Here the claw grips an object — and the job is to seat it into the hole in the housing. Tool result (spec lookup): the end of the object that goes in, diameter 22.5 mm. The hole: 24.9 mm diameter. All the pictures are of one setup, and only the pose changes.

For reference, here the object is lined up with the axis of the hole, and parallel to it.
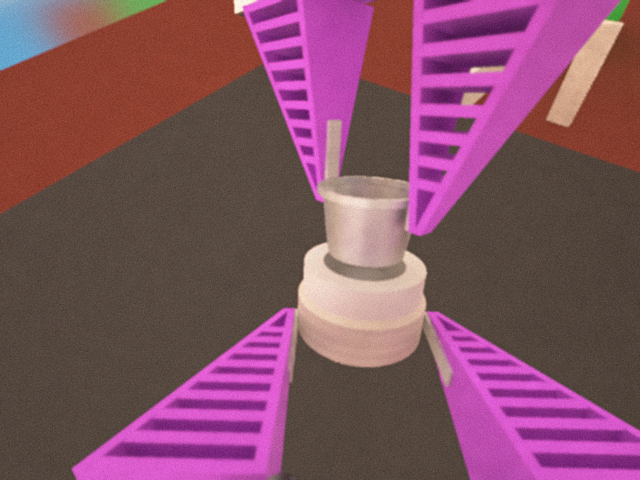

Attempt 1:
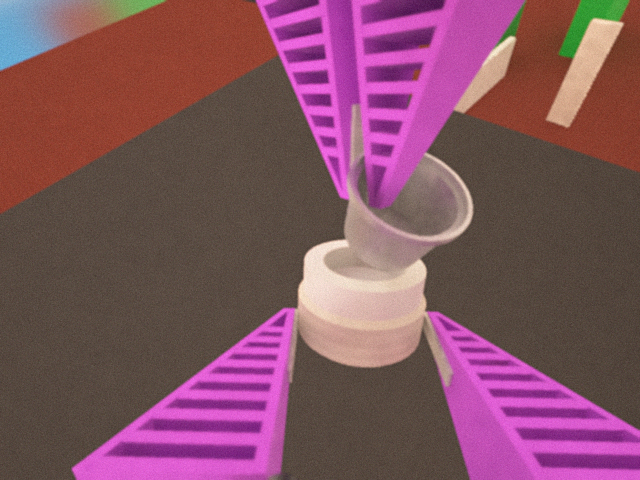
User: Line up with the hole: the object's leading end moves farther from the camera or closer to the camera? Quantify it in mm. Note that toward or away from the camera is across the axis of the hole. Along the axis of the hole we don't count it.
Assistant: 3.6 mm farther

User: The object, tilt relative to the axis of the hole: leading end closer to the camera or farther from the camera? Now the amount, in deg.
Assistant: 31 degrees farther

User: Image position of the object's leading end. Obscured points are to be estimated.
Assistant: (383, 235)

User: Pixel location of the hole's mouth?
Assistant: (364, 261)

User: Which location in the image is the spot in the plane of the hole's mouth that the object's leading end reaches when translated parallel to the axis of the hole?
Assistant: (379, 268)

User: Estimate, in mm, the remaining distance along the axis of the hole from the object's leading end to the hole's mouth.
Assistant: 10.1 mm

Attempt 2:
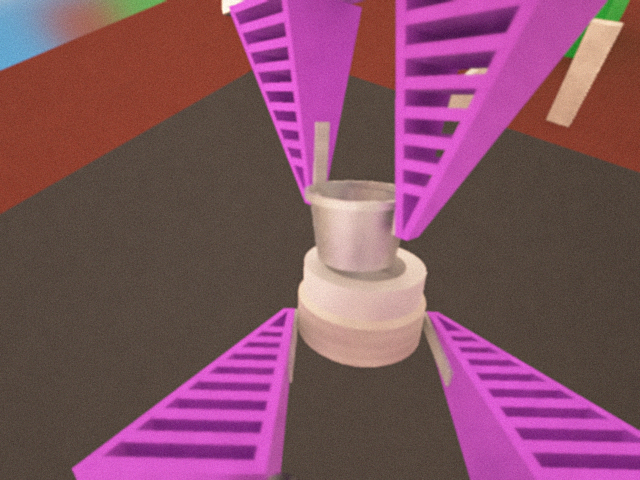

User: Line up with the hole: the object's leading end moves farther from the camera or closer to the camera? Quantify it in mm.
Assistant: 2.8 mm farther

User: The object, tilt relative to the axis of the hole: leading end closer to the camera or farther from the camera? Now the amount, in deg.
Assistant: 1 degree closer

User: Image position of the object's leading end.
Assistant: (355, 255)

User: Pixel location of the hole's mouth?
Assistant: (364, 261)

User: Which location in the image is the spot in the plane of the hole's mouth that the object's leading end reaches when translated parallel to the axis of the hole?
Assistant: (355, 264)

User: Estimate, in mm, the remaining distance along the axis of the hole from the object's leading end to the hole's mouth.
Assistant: 2.9 mm

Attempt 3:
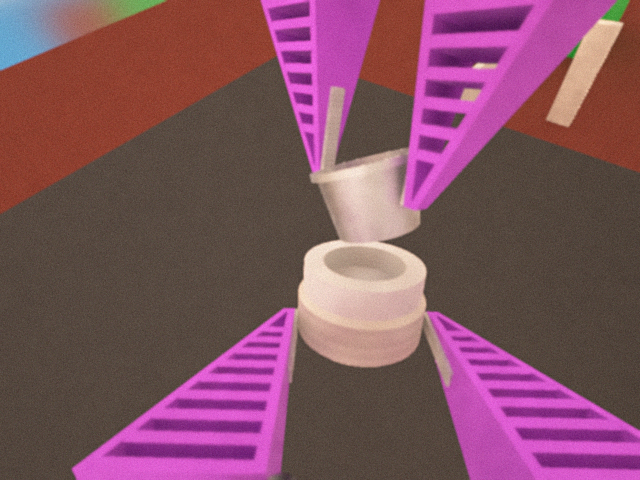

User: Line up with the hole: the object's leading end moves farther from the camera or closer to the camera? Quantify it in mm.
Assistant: 2.9 mm farther

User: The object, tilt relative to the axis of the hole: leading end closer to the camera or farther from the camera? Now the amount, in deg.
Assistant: 3 degrees closer

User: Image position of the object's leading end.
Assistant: (378, 229)

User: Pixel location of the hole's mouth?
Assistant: (364, 261)

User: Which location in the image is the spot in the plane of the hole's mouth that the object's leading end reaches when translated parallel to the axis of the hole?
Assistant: (374, 266)

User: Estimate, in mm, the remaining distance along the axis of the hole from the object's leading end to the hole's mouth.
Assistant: 11.7 mm

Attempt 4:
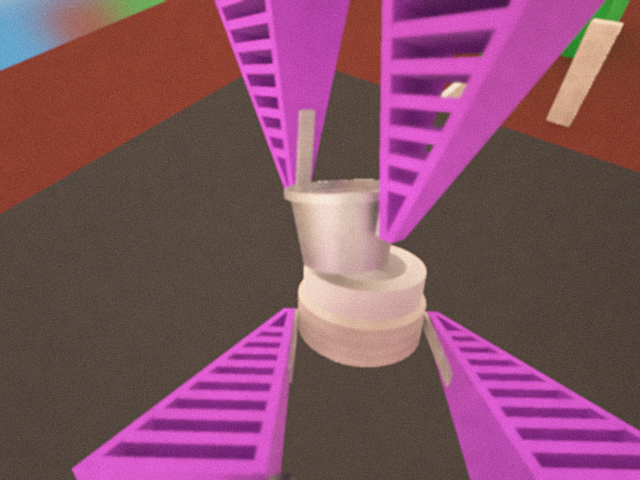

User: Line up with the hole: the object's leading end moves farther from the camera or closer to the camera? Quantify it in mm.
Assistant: 11.4 mm farther

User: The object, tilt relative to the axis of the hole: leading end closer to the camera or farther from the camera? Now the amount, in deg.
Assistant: 5 degrees closer

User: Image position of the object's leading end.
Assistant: (345, 258)

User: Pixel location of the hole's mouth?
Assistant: (364, 261)

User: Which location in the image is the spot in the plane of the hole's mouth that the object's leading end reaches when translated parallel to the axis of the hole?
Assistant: (344, 277)

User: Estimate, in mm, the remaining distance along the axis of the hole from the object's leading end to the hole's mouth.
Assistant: 5.5 mm

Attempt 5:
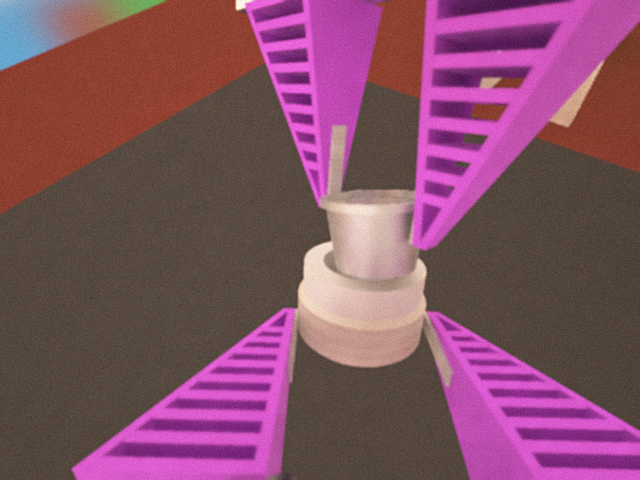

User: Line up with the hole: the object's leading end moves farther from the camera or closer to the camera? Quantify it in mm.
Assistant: 5.1 mm farther

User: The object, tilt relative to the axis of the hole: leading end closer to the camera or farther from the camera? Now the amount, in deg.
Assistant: 5 degrees closer

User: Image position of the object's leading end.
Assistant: (375, 264)

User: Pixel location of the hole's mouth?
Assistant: (364, 261)

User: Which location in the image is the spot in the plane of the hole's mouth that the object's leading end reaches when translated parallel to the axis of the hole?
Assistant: (374, 270)

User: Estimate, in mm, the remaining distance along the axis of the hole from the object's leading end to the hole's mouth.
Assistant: 1.9 mm

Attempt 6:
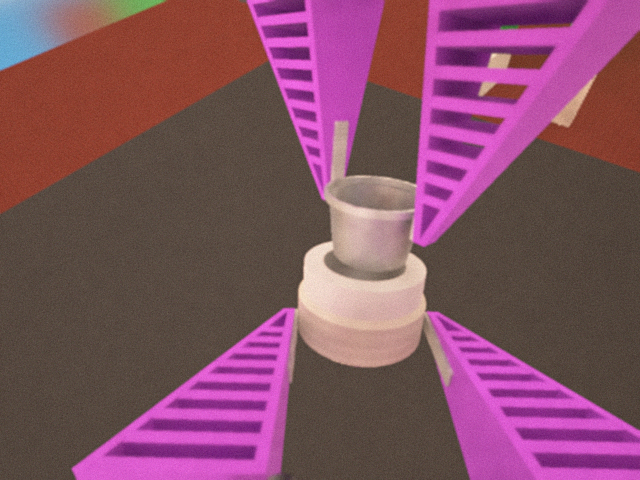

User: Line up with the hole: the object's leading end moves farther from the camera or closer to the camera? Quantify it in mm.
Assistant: 2.6 mm closer

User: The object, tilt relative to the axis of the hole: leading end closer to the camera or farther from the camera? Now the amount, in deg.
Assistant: 6 degrees farther

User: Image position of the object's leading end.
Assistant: (369, 251)

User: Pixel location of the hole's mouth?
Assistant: (364, 261)

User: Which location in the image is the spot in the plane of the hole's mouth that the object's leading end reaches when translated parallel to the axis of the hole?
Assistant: (368, 258)

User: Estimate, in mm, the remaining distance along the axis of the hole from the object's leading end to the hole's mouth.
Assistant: 2.3 mm

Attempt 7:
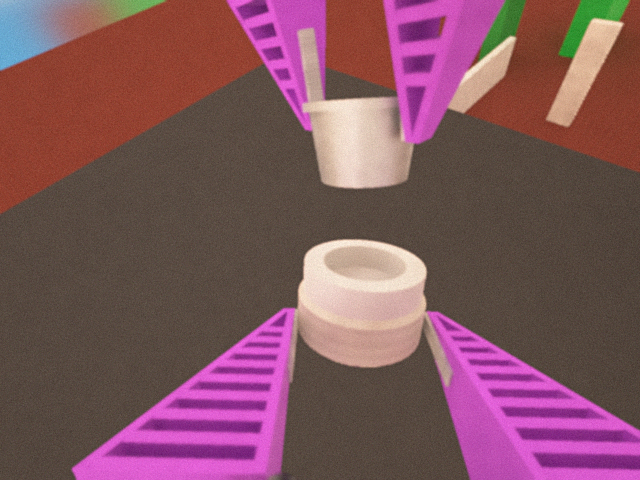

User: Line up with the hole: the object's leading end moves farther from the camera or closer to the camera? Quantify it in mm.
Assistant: 3.3 mm farther

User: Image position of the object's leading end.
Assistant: (363, 178)

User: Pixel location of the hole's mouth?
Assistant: (364, 261)

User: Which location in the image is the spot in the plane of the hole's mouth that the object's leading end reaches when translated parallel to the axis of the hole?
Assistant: (355, 265)

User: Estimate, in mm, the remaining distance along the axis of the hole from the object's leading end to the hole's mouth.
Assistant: 25.5 mm
